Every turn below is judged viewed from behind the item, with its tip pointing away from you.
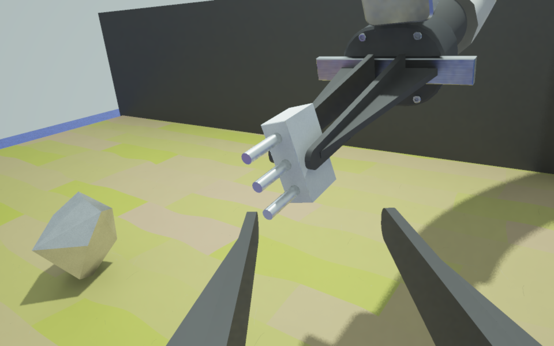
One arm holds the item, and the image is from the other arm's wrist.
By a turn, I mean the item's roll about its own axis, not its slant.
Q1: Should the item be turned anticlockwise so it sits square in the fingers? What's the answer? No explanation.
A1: Yes

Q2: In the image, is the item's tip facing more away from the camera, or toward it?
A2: Toward

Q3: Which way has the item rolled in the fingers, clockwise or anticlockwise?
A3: Clockwise
